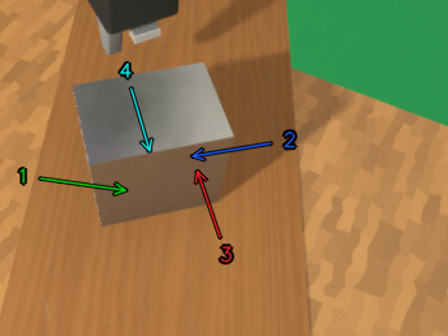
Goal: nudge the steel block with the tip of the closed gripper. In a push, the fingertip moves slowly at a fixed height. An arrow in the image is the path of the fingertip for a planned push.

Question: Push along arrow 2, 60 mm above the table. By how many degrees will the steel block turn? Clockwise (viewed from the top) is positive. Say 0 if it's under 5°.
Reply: 14
